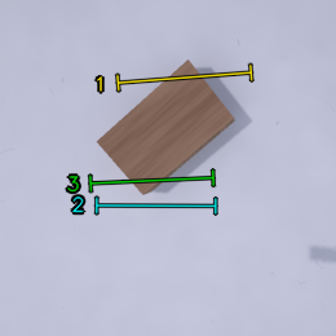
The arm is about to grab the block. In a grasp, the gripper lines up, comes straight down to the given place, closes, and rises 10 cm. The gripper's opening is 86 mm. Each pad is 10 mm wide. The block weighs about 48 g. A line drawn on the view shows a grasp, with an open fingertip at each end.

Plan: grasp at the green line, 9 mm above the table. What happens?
It slips out as the fingers close.
